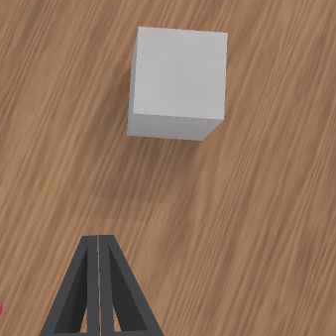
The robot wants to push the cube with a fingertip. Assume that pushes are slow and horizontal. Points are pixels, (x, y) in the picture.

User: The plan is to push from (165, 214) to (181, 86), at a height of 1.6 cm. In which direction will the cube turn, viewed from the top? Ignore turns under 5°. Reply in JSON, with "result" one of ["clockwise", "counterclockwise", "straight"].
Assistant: {"result": "counterclockwise"}

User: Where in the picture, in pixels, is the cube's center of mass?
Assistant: (172, 88)
